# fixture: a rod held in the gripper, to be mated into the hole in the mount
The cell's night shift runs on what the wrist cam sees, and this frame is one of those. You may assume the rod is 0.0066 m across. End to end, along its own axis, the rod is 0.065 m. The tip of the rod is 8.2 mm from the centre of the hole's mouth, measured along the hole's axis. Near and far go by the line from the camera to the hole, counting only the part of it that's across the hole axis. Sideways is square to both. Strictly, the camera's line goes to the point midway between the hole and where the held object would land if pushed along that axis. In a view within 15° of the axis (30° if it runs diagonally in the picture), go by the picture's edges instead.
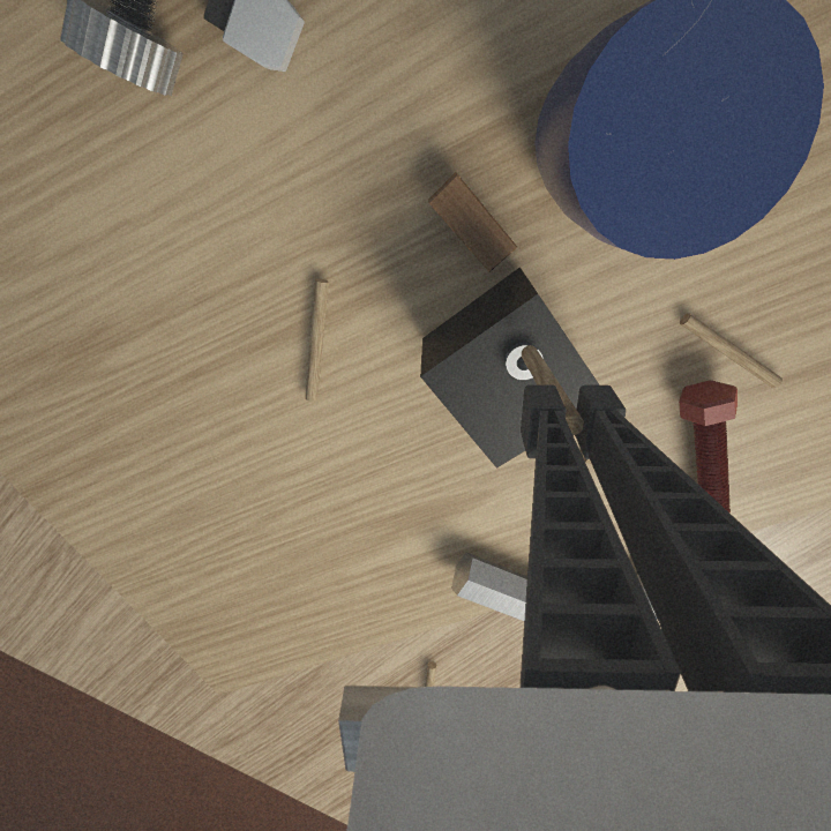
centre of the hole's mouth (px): (524, 362)
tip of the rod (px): (529, 353)
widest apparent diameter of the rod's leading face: 17 px
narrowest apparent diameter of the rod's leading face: 15 px
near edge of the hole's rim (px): (521, 355)
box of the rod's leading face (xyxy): [521, 345, 537, 361]
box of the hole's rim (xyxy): [516, 355, 533, 370]
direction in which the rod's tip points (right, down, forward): [-0.01, -0.43, 0.90]
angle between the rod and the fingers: 4°
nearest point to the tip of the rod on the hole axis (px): (527, 370)
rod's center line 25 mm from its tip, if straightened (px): (540, 378)
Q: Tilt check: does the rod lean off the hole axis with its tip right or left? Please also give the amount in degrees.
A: 3° left
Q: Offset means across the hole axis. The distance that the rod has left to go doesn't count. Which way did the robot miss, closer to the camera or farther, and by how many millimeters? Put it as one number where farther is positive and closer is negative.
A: -6.7 mm
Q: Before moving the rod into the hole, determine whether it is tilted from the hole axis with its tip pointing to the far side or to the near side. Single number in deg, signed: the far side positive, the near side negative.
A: 1
